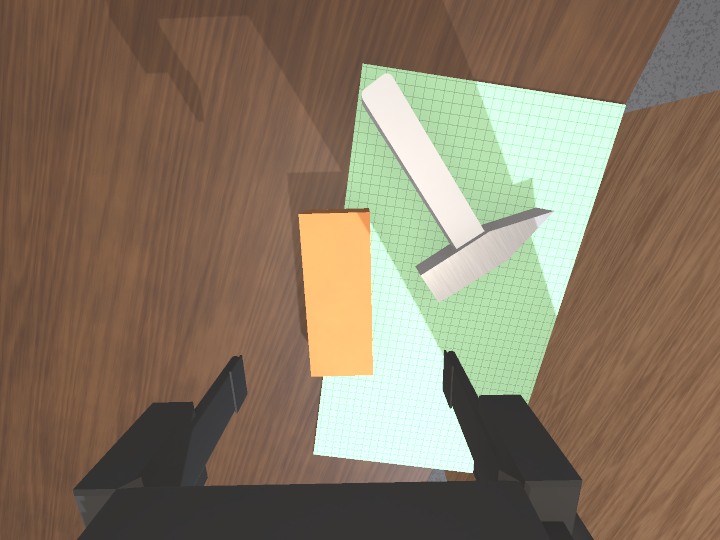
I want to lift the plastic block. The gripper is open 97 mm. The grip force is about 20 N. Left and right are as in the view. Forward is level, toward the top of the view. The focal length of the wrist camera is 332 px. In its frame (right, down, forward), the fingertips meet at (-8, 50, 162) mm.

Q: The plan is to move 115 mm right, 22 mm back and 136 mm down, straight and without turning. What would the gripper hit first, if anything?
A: Nothing
